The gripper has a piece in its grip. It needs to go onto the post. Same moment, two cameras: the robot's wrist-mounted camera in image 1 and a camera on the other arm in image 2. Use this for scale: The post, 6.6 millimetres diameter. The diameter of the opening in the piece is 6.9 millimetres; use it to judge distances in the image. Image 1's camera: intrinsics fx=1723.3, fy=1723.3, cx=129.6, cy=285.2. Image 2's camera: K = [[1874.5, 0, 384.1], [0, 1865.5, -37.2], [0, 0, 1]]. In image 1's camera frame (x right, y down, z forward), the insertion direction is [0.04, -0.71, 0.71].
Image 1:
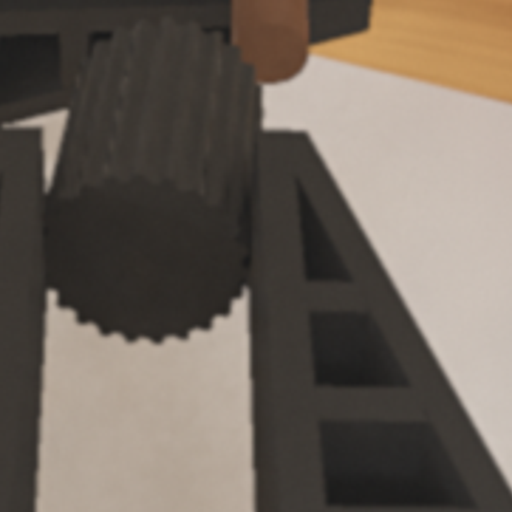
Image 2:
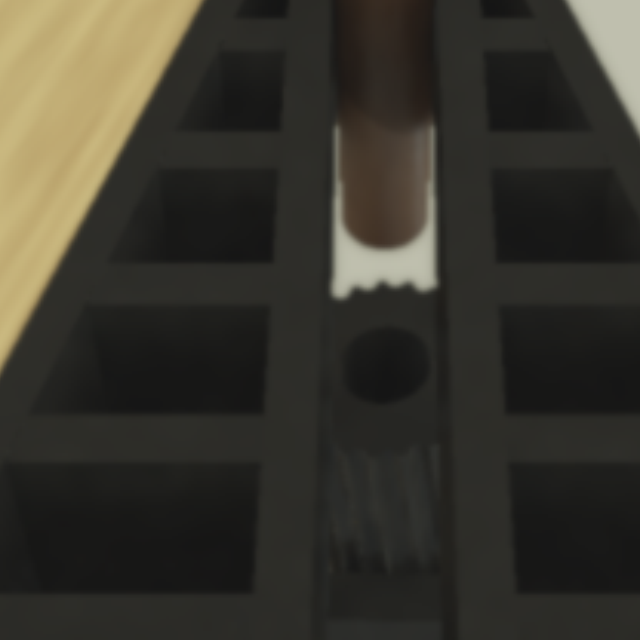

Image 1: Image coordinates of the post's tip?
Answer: [270, 54]
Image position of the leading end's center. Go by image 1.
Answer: [168, 101]
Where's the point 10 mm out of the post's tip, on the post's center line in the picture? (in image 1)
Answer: [272, 128]
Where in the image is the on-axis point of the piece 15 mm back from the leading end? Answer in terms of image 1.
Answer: [151, 207]
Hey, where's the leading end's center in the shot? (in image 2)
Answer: [385, 364]
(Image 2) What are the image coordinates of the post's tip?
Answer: [384, 215]
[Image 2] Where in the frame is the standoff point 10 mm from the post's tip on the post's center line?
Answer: [384, 291]
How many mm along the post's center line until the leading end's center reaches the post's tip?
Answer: 6.8 mm
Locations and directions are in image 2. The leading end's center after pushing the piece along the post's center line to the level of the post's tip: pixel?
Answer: [385, 312]
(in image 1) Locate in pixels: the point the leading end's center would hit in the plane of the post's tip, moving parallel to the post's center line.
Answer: [171, 51]
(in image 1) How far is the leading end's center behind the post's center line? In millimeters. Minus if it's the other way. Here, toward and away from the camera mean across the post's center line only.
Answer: -0.3
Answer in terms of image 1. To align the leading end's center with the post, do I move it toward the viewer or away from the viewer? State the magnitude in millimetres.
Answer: away, 0.3 mm
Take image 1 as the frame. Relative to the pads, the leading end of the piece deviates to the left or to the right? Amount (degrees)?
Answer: right, 5°
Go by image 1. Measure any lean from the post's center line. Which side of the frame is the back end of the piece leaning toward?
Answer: Left
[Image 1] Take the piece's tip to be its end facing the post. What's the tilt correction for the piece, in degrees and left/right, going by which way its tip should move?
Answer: 4° left
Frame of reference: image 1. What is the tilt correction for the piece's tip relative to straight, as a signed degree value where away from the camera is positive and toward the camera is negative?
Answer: -6°
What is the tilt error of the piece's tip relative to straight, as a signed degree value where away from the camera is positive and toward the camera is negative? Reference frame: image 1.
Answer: +6°
